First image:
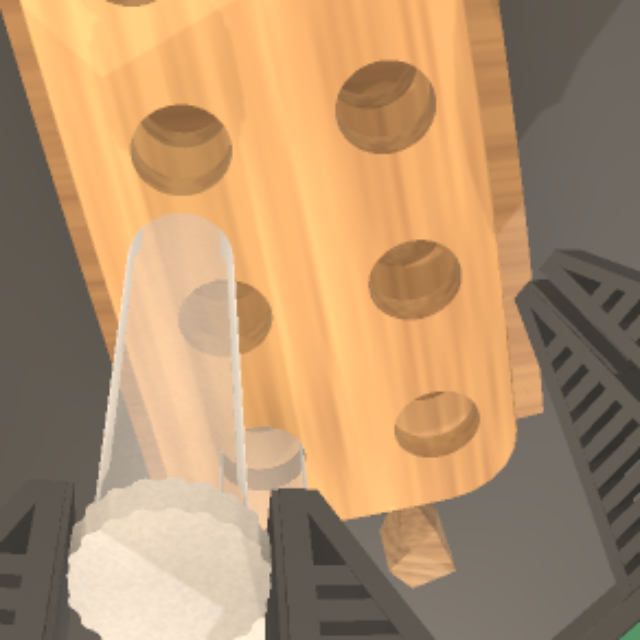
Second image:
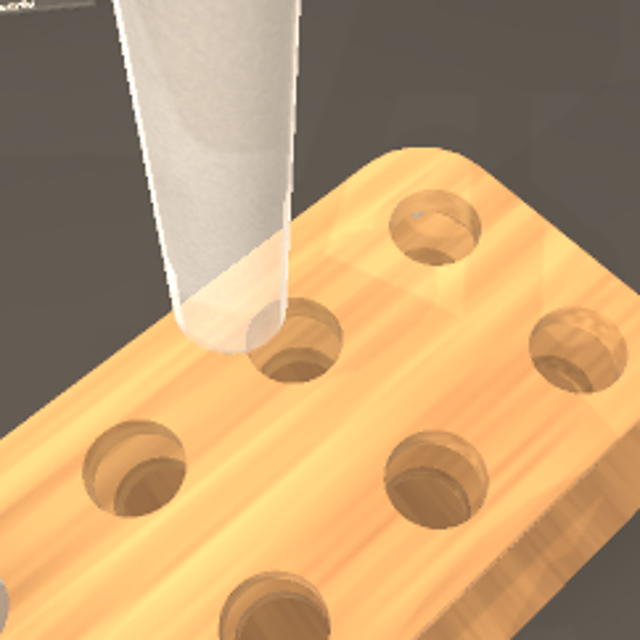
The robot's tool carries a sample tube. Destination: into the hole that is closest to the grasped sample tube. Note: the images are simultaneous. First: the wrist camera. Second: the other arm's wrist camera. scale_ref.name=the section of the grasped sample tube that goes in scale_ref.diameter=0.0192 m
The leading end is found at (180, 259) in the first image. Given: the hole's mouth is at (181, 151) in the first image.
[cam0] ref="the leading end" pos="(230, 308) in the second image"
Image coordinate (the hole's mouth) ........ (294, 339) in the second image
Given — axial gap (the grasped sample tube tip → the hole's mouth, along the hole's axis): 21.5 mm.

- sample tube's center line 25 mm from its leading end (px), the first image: (178, 325)
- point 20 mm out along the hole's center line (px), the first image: (179, 201)
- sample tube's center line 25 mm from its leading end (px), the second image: (223, 210)
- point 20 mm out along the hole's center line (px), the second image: (287, 285)
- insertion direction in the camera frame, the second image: [0.00, 0.35, 0.94]
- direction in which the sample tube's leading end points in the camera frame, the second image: [-0.09, 0.39, 0.92]
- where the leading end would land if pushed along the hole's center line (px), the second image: (245, 365)
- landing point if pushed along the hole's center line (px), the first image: (182, 202)
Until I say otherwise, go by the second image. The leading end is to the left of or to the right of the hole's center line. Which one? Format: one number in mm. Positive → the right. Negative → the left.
-10.6
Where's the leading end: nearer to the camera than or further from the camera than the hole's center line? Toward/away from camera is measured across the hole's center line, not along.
nearer
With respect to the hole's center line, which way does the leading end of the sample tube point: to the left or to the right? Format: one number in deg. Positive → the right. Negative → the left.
-6
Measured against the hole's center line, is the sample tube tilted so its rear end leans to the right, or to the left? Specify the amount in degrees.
right, 6°
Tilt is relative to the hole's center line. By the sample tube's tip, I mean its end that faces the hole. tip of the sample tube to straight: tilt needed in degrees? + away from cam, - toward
+2°
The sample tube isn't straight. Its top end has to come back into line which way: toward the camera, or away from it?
toward
